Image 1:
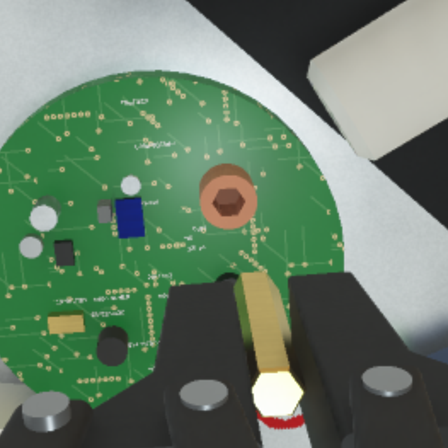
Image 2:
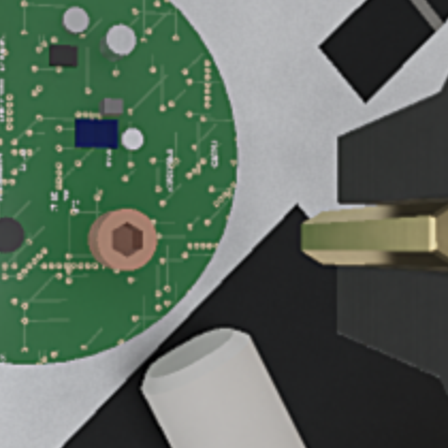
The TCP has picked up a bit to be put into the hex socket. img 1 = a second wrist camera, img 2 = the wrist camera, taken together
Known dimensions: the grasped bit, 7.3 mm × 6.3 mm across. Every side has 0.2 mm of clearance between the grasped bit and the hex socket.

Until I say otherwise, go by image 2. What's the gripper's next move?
Move the bit 0.010 m closer to the camera. Then guide it straight in.

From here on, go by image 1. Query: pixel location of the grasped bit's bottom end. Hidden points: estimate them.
(254, 290)

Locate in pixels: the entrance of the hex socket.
(228, 202)

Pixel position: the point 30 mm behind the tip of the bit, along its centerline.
(275, 390)

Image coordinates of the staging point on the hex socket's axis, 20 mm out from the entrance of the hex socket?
(235, 232)

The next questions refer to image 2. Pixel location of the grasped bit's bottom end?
(321, 237)

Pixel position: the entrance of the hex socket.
(127, 239)

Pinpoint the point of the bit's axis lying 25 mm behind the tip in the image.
(426, 234)

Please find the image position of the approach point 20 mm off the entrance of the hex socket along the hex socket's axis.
(152, 239)

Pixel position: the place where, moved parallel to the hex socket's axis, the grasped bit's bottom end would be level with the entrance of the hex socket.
(171, 238)

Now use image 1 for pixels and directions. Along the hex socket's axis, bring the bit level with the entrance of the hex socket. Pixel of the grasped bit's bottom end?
(224, 161)
